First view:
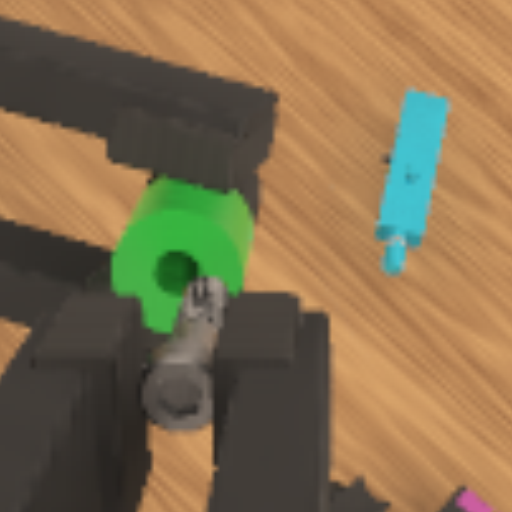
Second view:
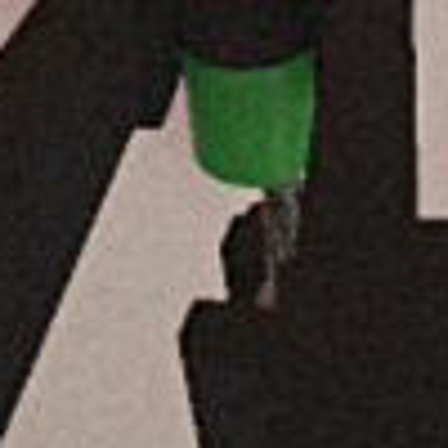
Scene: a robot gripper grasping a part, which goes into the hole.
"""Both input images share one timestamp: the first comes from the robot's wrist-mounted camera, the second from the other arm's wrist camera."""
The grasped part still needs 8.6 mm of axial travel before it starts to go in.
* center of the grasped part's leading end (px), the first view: [207, 295]
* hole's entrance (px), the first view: [177, 273]
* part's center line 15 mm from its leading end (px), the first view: [191, 353]
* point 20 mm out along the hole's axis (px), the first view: [152, 345]
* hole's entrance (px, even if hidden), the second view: [258, 140]
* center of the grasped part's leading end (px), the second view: [280, 172]
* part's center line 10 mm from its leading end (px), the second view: [284, 234]
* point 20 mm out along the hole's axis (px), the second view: [269, 268]
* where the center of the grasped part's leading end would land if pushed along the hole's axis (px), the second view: [276, 116]
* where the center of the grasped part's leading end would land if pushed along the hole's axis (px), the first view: [215, 267]
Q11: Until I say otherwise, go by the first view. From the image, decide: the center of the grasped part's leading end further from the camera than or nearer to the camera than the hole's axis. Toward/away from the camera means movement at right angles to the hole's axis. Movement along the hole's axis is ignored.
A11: nearer
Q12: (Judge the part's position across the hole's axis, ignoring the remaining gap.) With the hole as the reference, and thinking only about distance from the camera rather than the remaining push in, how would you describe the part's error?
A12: Closer to the camera than the target
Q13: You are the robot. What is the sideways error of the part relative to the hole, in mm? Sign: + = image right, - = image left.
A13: +4 mm
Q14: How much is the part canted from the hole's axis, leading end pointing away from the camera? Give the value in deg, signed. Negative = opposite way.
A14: 0
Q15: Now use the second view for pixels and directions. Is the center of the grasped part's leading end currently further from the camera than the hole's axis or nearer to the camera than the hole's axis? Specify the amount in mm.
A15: 4 mm further
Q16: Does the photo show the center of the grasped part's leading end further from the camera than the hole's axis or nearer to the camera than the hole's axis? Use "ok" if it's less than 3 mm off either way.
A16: further
